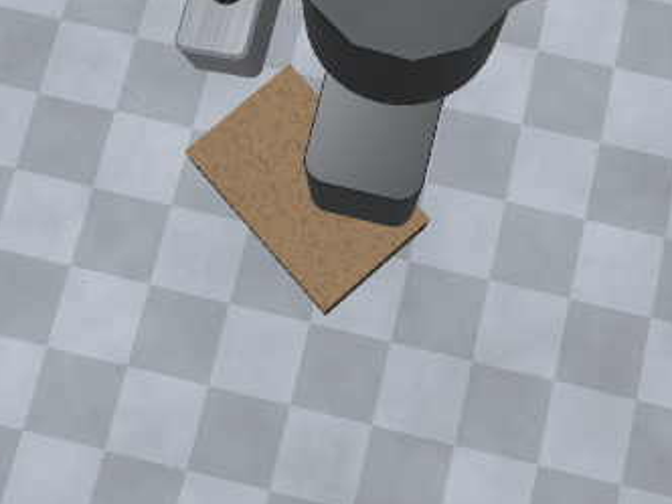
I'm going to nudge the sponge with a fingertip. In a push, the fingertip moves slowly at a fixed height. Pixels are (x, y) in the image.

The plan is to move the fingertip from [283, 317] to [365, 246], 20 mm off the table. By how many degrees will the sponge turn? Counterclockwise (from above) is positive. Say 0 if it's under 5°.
30
